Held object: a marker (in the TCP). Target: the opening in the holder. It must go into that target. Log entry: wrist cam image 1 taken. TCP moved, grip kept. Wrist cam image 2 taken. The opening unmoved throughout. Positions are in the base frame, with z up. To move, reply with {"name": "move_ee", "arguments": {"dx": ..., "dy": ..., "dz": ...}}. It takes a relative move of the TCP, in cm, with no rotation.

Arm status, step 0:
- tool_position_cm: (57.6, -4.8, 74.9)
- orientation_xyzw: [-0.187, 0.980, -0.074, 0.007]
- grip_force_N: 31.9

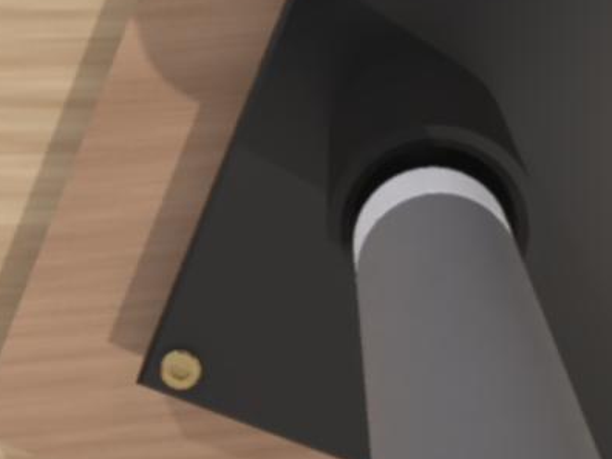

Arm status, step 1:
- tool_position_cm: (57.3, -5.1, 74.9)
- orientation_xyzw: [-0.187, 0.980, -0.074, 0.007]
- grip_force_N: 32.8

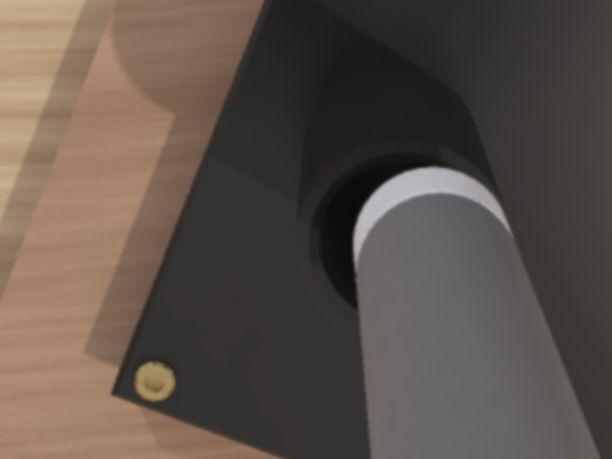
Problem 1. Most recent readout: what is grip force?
32.8 N

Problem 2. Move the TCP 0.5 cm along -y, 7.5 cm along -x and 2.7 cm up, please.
{"name": "move_ee", "arguments": {"dx": -7.5, "dy": -0.5, "dz": 2.7}}
